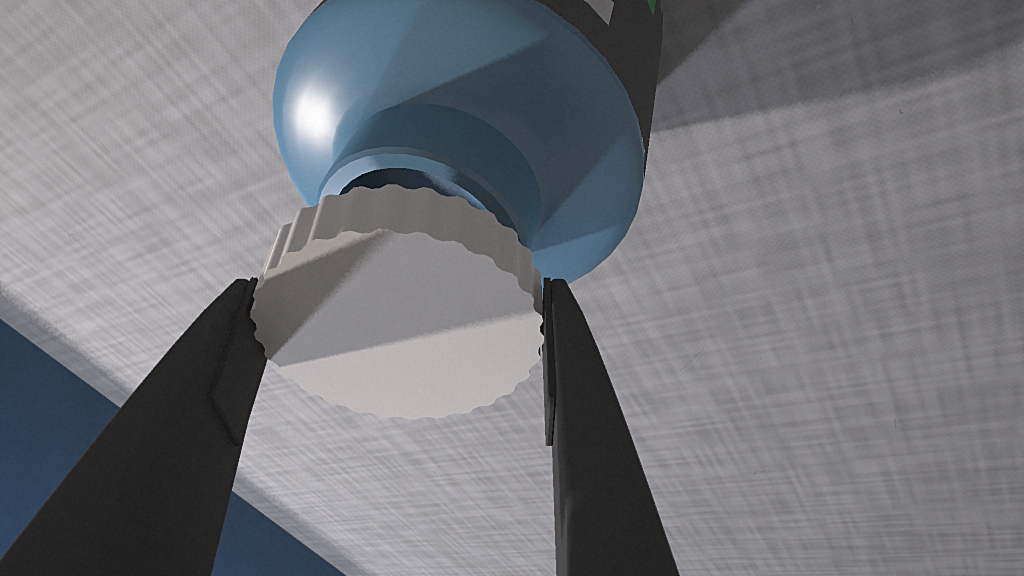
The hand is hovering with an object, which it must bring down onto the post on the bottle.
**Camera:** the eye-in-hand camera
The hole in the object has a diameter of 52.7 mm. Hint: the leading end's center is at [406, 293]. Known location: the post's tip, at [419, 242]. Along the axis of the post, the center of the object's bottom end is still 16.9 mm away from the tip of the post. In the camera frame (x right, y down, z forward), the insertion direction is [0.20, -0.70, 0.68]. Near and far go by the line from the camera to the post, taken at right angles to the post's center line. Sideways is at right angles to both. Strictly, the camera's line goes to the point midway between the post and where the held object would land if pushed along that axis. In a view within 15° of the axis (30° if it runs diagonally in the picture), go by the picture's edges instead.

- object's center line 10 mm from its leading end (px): [401, 328]
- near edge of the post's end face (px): [451, 167]
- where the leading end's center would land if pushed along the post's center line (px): [429, 242]
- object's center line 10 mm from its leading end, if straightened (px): [391, 327]
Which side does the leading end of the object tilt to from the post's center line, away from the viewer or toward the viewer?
away
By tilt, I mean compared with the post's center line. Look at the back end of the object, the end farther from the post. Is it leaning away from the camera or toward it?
Toward it
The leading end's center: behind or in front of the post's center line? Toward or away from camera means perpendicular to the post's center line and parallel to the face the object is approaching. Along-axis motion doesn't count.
in front
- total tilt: 12°
